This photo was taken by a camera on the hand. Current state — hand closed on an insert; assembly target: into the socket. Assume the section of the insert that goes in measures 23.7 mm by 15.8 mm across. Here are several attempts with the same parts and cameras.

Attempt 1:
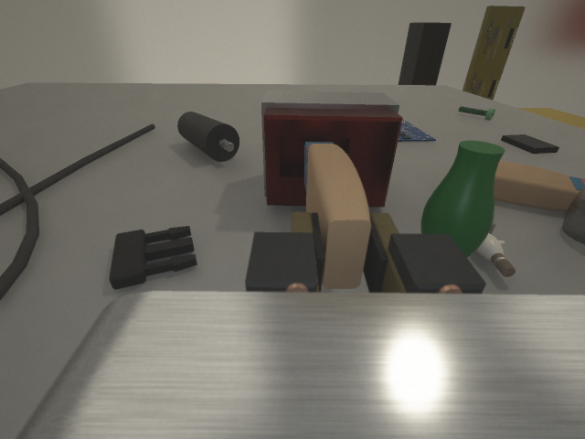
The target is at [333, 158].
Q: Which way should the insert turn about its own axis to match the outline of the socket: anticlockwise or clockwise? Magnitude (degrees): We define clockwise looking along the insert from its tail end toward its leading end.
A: 0°
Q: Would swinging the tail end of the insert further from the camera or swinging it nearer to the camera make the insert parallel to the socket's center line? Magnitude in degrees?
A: 1° nearer
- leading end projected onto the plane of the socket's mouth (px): [317, 159]
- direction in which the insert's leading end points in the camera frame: [-0.04, -0.54, 0.84]
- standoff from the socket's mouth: 1.8 mm

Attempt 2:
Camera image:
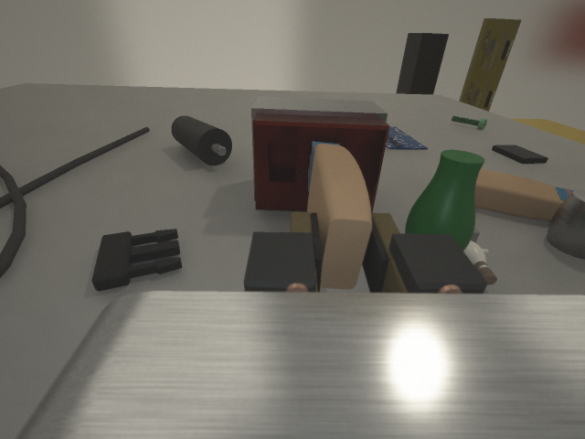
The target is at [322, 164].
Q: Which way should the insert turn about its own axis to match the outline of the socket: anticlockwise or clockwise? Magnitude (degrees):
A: 3° anticlockwise
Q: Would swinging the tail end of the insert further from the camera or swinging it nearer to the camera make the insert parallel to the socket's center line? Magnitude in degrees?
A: 1° nearer
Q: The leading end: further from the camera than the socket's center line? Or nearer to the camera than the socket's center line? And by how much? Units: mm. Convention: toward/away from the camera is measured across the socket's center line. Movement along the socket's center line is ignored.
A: 2.7 mm nearer
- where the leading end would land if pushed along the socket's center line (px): [322, 160]
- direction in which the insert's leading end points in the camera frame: [0.00, -0.54, 0.84]
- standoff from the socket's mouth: 1.6 mm

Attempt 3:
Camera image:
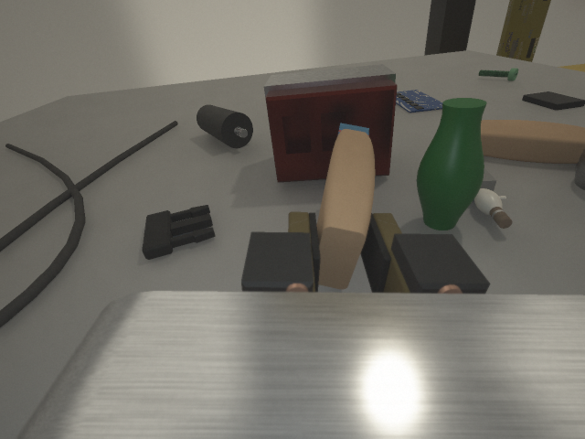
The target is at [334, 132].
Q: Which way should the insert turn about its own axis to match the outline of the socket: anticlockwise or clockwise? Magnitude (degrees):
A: 12° anticlockwise
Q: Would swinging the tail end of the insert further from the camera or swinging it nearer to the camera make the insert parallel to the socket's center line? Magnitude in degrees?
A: 4° nearer
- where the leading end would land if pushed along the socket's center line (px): [346, 131]
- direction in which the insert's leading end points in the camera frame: [0.19, -0.65, 0.74]
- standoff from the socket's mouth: 23.1 mm

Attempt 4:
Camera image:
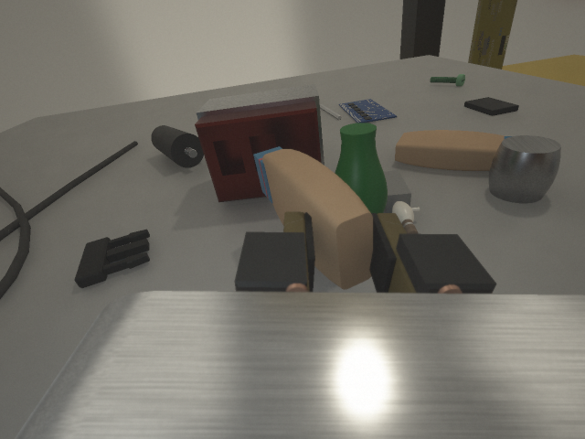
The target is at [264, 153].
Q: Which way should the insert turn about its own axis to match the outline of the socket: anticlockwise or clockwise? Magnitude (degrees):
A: 1° clockwise
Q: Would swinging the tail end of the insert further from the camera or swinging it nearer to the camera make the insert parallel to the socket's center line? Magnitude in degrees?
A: 8° further
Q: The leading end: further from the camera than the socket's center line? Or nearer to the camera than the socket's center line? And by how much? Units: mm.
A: 3.1 mm nearer
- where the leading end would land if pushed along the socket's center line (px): [272, 150]
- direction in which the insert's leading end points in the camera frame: [-0.40, -0.47, 0.79]
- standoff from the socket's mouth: 29.8 mm

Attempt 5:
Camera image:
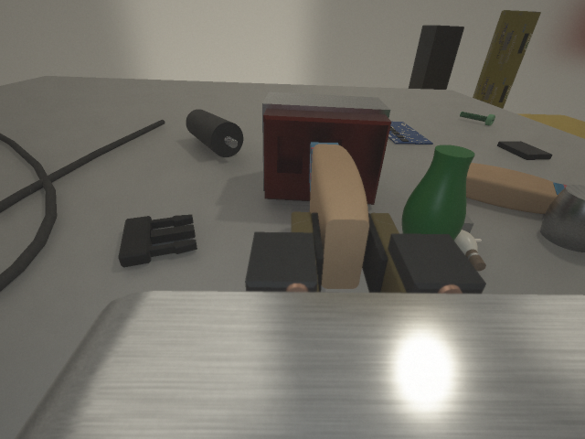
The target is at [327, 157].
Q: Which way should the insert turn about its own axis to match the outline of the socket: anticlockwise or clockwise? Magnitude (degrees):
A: 1° clockwise
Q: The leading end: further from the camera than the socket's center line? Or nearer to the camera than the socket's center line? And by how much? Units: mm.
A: 4.4 mm nearer
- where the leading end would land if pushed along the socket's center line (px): [321, 151]
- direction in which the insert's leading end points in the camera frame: [0.00, -0.54, 0.84]
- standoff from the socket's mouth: 16.3 mm

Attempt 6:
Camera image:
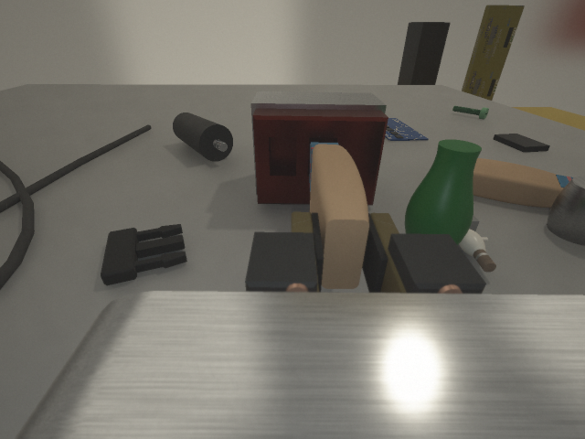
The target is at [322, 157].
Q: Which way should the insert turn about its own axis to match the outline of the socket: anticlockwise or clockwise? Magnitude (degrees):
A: 0°
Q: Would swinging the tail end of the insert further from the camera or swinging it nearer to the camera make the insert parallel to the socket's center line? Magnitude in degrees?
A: 0°
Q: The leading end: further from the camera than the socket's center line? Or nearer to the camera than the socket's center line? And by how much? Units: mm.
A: 0.0 mm
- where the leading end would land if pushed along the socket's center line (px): [322, 157]
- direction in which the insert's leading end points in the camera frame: [0.00, -0.54, 0.84]
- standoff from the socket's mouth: 5.9 mm
